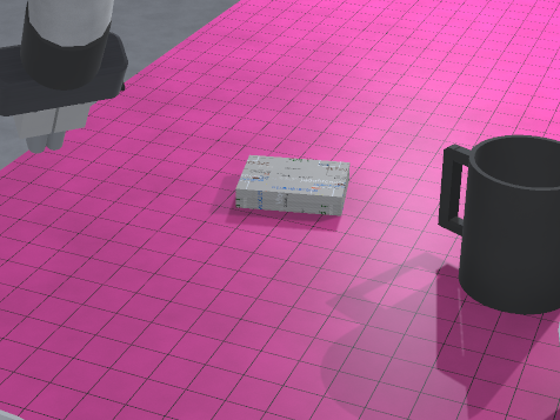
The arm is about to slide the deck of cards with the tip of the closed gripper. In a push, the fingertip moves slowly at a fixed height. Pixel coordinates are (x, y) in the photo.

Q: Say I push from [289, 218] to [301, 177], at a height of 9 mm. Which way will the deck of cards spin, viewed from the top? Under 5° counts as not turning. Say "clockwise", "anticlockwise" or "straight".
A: anticlockwise
